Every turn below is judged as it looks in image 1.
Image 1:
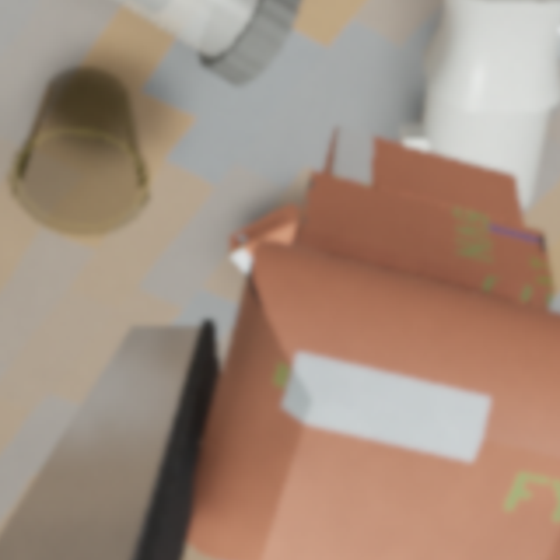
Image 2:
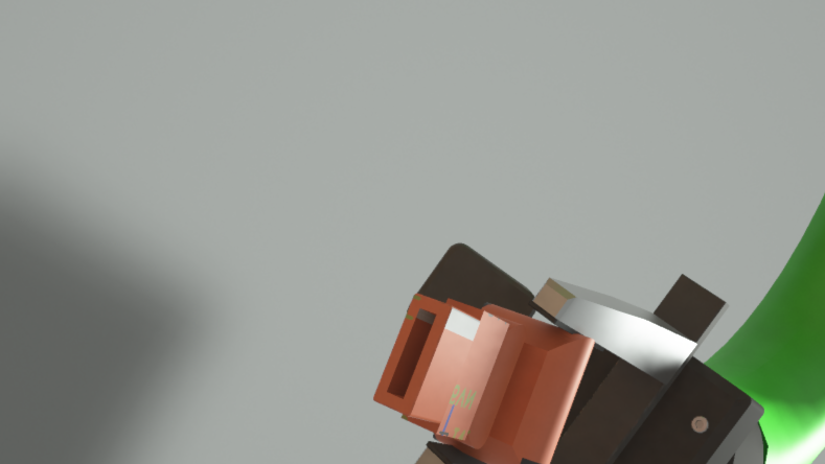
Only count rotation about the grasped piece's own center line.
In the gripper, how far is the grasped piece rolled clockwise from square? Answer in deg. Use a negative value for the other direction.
16.8
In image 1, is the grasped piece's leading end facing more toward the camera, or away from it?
away
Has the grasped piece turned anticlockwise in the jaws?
no
